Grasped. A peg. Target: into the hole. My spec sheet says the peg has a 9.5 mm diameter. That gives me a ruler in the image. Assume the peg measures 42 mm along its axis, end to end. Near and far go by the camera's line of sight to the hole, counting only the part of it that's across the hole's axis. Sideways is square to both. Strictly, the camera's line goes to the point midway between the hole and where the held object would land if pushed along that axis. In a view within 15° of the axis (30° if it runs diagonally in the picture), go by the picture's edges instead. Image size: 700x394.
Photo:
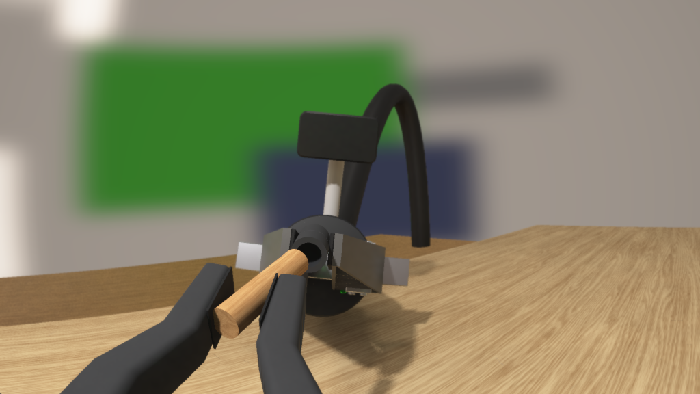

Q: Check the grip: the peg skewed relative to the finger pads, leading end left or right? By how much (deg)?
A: right, 18°
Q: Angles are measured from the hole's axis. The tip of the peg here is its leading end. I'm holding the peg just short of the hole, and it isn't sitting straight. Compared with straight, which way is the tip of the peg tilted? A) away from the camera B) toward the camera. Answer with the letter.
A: B
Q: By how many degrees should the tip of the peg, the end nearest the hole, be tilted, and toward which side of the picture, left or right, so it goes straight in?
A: 16° to the left
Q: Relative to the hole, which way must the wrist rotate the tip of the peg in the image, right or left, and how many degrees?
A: Left, 16 degrees
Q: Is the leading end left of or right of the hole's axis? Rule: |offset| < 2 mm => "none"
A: left
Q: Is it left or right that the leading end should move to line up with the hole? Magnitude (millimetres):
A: right, 3.2 mm
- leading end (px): (296, 261)
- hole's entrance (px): (308, 255)
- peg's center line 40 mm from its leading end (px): (228, 320)
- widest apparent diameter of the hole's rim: 26 px
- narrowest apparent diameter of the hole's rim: 24 px
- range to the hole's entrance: 14.3 cm
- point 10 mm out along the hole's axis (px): (305, 263)
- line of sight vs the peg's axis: 38°
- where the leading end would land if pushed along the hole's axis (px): (299, 254)
